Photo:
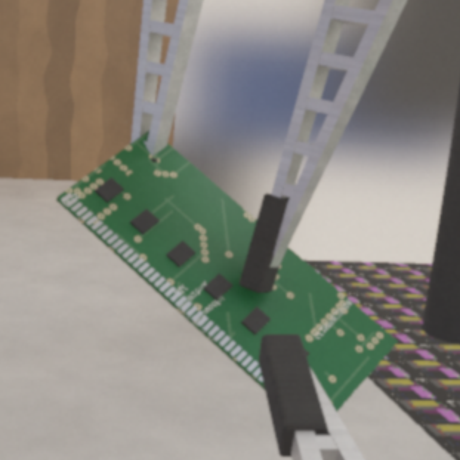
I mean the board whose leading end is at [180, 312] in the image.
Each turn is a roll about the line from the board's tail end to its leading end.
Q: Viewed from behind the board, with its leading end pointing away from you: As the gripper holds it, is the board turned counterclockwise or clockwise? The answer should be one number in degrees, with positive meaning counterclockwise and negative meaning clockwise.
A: +29.3
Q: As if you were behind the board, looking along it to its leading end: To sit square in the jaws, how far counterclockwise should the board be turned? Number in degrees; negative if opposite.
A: -29.3
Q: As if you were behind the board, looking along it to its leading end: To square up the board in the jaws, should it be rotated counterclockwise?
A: no
